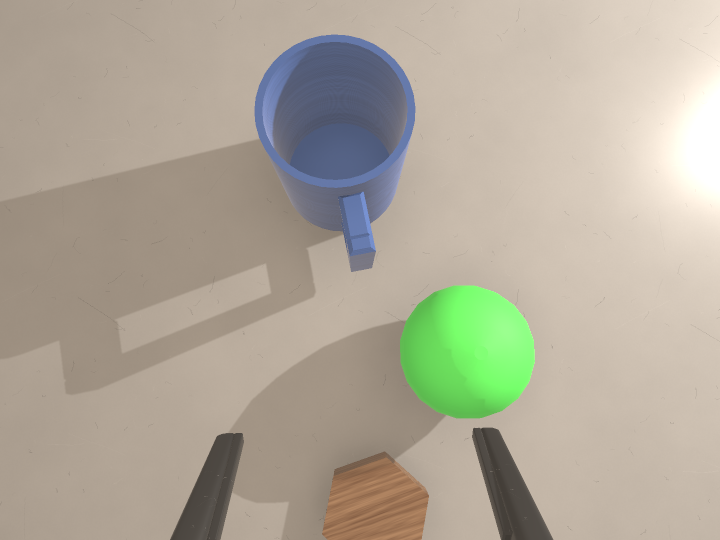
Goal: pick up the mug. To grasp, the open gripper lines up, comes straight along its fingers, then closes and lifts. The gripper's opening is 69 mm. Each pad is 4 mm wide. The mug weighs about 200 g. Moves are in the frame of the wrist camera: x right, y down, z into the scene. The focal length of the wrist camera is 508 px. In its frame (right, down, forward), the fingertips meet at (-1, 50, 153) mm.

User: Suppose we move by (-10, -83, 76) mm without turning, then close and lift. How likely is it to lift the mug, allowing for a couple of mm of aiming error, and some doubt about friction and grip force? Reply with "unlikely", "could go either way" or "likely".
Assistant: could go either way

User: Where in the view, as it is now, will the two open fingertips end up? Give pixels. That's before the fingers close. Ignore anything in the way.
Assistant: (261, 197) and (413, 194)

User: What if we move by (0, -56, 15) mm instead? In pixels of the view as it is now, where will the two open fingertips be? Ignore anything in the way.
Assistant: (254, 251) and (462, 247)

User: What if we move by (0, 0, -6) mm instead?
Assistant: (238, 443) and (476, 438)

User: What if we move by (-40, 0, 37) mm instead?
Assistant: (159, 404) and (343, 400)
